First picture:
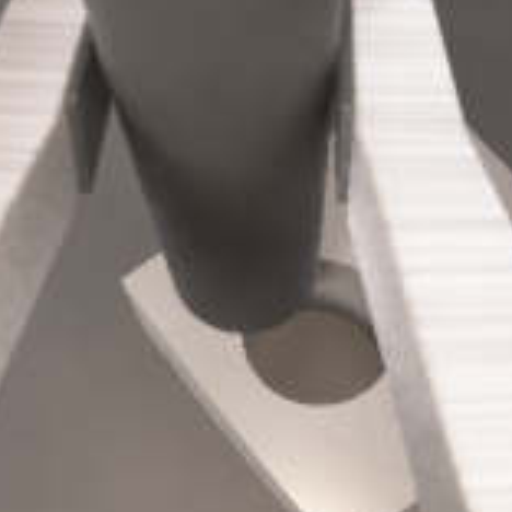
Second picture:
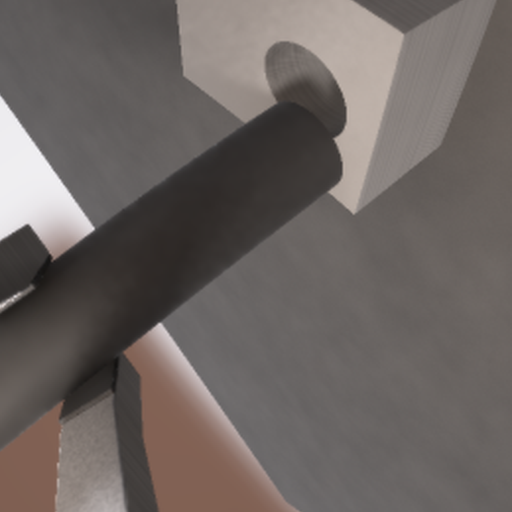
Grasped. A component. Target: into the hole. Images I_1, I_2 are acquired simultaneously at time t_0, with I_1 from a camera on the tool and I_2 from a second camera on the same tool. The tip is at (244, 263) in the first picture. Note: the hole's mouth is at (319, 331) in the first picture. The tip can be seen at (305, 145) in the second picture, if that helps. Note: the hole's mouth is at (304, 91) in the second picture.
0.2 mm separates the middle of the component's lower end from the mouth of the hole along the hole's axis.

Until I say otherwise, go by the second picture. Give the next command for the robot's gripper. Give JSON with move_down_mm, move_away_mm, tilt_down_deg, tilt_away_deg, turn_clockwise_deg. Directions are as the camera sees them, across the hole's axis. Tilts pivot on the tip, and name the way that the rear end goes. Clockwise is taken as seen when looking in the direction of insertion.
{"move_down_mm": -11.3, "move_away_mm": -14.4, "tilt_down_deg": 0, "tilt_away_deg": 0, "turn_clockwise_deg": 0}
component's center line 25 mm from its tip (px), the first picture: (238, 217)
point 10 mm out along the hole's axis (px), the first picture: (321, 317)
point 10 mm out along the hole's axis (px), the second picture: (274, 110)
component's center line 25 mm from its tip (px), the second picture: (234, 196)
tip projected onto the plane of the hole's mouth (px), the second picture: (305, 144)
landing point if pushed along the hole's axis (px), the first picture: (244, 263)

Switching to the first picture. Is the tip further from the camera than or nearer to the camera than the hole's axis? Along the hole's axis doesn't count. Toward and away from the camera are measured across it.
further

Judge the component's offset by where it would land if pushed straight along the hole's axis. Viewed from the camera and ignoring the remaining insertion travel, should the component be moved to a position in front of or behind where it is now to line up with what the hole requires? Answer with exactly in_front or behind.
in_front

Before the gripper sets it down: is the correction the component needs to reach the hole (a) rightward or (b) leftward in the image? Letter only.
a

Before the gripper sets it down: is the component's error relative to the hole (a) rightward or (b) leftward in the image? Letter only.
b
